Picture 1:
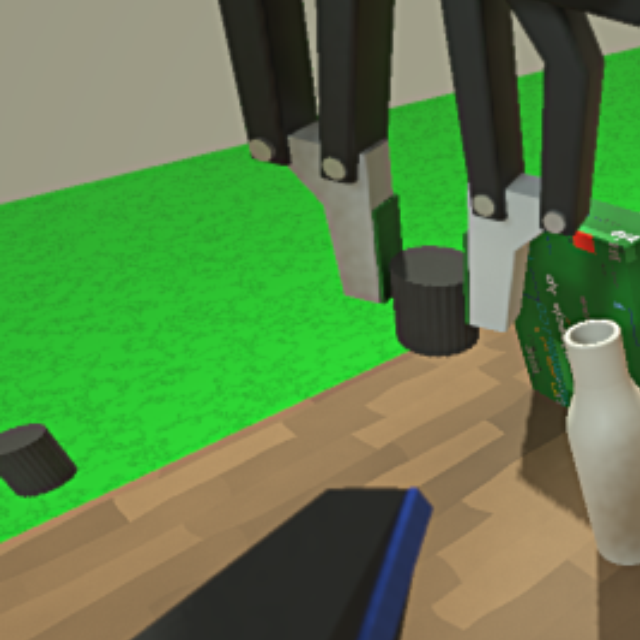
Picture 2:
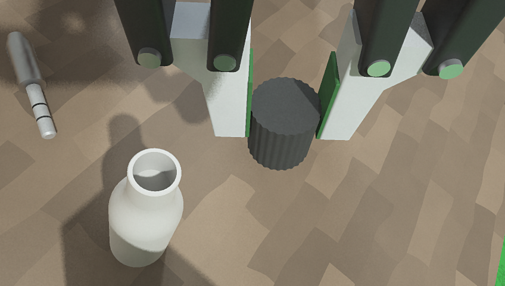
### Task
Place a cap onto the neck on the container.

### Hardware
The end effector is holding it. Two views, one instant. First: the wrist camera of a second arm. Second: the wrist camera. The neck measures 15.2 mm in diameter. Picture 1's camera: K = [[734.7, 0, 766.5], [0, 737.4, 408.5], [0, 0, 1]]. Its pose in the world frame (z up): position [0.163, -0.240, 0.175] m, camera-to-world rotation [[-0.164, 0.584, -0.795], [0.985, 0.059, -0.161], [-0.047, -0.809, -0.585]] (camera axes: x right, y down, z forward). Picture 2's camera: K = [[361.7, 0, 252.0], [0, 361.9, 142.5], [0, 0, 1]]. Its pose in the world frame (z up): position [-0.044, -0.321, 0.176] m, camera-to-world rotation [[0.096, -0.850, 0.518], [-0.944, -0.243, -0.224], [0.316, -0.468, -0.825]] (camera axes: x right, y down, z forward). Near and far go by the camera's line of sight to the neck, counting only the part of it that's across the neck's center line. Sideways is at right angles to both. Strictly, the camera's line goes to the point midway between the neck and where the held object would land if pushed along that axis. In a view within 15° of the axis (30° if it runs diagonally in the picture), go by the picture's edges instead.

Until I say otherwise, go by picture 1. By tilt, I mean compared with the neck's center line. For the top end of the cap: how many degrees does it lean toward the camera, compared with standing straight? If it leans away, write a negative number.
+8.2°
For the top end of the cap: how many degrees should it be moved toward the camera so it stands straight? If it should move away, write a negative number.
-8.2°
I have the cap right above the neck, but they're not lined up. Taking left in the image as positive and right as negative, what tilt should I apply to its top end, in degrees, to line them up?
13.7°
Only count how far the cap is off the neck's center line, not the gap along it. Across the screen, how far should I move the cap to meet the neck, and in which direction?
37.5 mm to the right
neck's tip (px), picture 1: x=592, y=332
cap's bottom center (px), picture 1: x=438, y=334
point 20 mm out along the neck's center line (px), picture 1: x=577, y=264
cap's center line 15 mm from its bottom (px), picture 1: x=435, y=283
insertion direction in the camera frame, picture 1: [0.05, 0.81, 0.59]
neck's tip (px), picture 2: x=155, y=171
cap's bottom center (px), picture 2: x=278, y=142
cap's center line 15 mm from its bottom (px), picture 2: x=283, y=115
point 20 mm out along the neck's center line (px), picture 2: x=162, y=137
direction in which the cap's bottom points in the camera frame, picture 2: [-0.05, 0.51, 0.86]
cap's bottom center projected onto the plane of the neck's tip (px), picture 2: x=270, y=152
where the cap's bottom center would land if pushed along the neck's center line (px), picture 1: x=446, y=357
